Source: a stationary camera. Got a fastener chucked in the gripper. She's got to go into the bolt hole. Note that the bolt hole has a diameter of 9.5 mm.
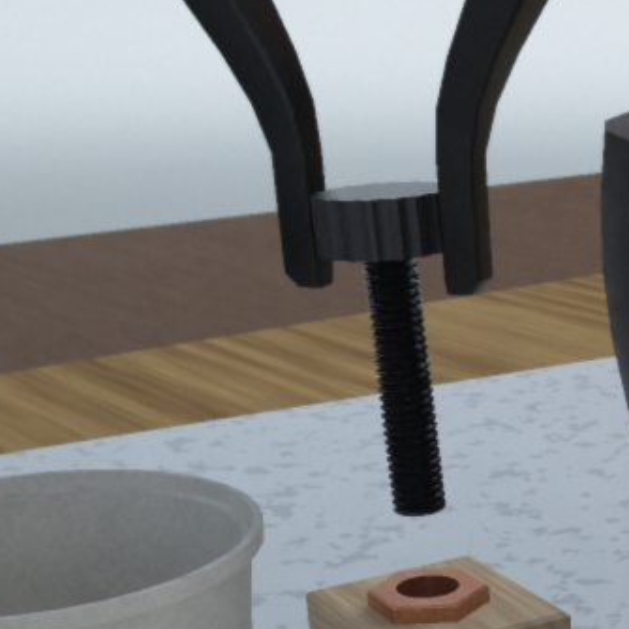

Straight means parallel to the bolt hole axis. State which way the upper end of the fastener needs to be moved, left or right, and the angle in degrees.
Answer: Right, 2 degrees
